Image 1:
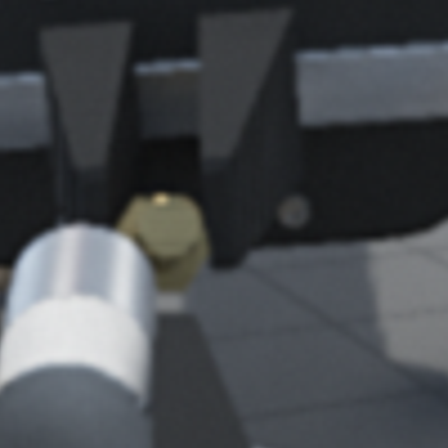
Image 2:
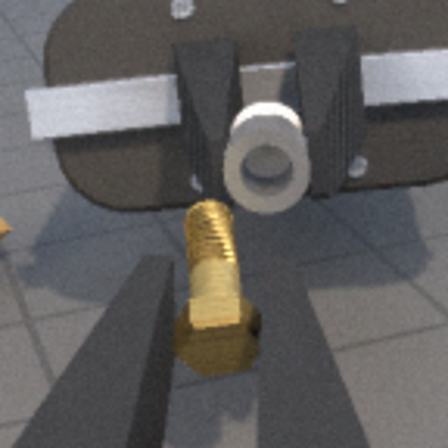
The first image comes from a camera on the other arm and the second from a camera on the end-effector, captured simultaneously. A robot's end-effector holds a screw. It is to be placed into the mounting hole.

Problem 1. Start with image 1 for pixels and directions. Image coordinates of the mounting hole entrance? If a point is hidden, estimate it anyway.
(84, 293)
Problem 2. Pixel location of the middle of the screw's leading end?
(170, 226)
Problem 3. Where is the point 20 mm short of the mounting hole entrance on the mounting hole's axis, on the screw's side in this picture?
(95, 204)
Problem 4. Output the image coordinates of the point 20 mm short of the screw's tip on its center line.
(159, 248)
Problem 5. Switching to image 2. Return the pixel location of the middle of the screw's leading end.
(208, 217)
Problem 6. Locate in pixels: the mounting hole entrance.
(266, 171)
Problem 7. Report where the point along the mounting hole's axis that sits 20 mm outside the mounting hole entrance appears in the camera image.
(265, 205)
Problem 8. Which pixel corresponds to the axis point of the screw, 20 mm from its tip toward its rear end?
(220, 340)
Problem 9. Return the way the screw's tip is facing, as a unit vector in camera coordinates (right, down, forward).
[-0.09, -0.73, 0.68]
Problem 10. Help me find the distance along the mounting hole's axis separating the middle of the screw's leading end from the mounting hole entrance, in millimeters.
17.9 mm
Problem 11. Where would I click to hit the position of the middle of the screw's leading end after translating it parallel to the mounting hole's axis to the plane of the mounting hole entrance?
(215, 185)
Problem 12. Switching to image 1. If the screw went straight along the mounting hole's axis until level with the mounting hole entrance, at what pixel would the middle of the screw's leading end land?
(169, 309)
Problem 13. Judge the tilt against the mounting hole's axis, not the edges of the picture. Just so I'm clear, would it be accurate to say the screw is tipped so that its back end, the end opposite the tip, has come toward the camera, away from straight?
No
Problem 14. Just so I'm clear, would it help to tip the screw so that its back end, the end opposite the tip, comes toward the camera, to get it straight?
Yes
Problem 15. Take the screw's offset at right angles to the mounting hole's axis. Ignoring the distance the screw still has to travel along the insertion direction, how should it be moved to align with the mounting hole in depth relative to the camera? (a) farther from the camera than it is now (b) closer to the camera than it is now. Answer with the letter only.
b
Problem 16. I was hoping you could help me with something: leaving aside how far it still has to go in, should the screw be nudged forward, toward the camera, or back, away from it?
forward
